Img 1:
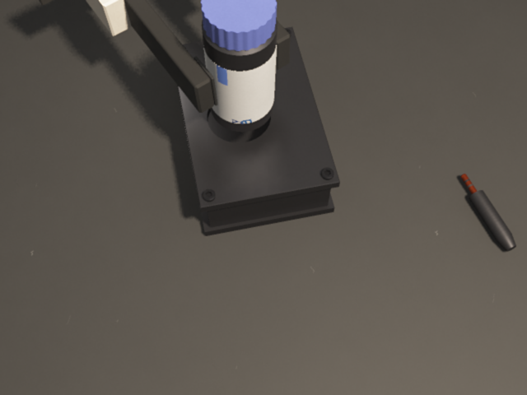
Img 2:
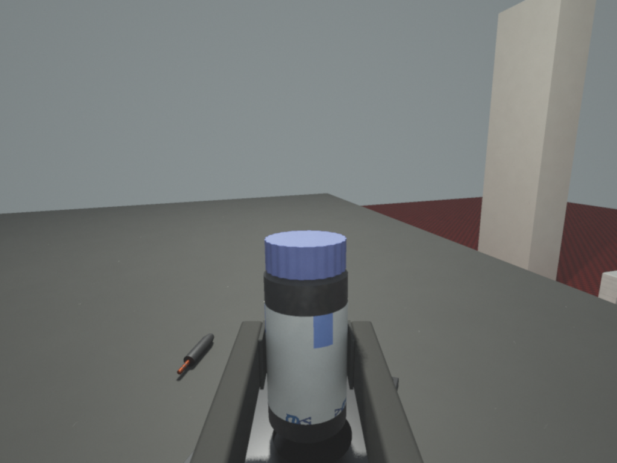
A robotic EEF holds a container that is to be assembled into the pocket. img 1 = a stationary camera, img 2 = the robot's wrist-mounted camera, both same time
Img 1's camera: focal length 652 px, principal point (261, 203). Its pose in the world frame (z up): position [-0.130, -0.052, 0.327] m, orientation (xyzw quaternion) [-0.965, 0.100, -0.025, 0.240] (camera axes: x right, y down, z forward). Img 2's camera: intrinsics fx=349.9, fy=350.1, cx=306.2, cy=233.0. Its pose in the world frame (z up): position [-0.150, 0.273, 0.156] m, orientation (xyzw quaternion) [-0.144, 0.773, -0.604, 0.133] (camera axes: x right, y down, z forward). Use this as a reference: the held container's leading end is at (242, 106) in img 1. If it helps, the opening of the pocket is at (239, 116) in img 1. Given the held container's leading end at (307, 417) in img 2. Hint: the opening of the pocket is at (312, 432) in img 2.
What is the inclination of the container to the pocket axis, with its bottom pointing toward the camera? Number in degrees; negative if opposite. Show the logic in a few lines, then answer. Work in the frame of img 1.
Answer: If it were straight, the container would be seen about 36° from end-on
It's seen about 33° from end-on
Its rear end leans 36 - 33 = 3° toward the camera, so its bottom points away from the camera
So: -3

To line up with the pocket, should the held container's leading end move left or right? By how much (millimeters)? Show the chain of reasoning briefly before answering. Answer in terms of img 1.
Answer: Bottom at (242, 106), pocket at (239, 116)
Gap along the axis ≈ 7.6 mm
Pushed straight in, it lands at (242, 115)
Its miss has a component of 3.4 px right
Scale that way ≈ 1.83 px/mm
Offset = 3.4 / 1.83 = 1.9 mm
So: 1.9 mm left

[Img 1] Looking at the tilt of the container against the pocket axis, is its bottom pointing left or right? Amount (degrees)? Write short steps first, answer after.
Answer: Bottom at (242, 106)
50 mm back along its center line: (240, 47)
If it were straight, that would be at (239, 42)
The difference has a component of 0.8 px right
At about 2.14 px/mm, that's 0.8 / 2.14 = 0.4 mm
Its rear end leans asin(0.4 / 50) = 0° that way
So: 0 degrees
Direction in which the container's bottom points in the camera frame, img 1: [-0.01, 0.42, 0.91]
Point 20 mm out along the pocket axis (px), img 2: (310, 393)
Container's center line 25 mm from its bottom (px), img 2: (306, 364)
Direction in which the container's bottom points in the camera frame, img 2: [0.01, 0.98, 0.19]
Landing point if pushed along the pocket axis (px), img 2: (308, 431)
